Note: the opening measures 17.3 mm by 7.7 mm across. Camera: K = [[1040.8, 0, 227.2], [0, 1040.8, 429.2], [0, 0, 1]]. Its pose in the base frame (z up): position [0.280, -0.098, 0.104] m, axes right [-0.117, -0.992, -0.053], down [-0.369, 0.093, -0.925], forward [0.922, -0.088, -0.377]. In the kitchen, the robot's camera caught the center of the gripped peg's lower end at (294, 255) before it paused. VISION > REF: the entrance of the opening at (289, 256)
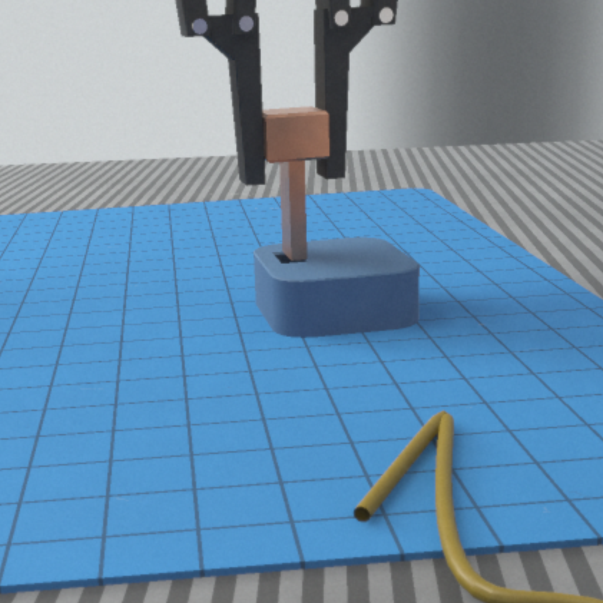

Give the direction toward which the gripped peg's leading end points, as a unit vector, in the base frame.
[0.00, 0.00, -1.00]
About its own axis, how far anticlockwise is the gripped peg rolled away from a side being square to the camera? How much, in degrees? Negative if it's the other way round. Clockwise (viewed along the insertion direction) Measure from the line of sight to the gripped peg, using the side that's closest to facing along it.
12
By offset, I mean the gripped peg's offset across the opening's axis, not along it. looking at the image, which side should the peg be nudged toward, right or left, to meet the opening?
left
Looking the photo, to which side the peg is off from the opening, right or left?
Right
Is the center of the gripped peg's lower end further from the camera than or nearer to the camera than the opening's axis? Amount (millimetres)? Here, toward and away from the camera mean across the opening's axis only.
Hard to tell from this view: somewhere between 6 mm nearer and 4 mm further. A closer look or another angle would help.
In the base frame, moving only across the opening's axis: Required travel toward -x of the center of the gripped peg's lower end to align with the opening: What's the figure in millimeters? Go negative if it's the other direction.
1
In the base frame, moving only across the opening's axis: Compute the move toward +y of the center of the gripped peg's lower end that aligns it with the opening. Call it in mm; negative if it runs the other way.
2
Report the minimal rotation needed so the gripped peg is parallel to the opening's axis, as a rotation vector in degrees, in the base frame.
[0, 0, 0]
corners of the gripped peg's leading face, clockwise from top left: (282, 251), (297, 250), (307, 259), (291, 260)
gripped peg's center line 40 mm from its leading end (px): (291, 140)
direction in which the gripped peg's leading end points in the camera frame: [0.05, 0.92, 0.38]
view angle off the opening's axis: 77°
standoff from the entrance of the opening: 0 mm
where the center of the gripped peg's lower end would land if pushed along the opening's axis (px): (294, 255)
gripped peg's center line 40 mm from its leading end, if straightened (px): (291, 140)
